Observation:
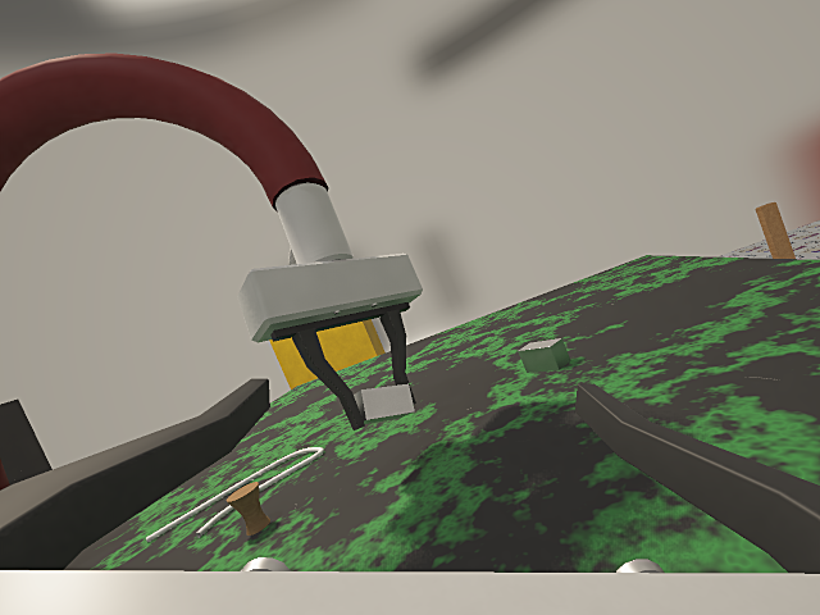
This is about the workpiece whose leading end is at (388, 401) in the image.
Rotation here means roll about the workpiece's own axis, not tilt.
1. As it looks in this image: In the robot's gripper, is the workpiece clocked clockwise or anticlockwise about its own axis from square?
Clockwise
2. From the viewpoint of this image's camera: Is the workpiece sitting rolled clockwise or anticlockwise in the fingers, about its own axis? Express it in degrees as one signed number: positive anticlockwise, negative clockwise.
-13
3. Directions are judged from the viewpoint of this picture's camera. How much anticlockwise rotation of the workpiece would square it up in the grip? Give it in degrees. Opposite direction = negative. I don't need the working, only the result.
13
